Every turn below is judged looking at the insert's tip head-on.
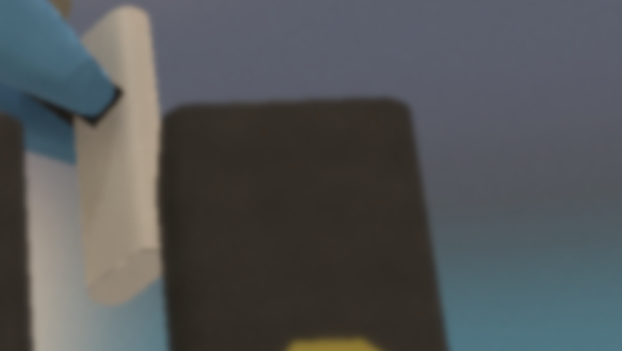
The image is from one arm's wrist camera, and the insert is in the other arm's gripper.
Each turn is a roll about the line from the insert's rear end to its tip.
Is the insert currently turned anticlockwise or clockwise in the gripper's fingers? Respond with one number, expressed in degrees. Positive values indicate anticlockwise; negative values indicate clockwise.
+24
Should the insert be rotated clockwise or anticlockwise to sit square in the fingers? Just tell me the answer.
clockwise
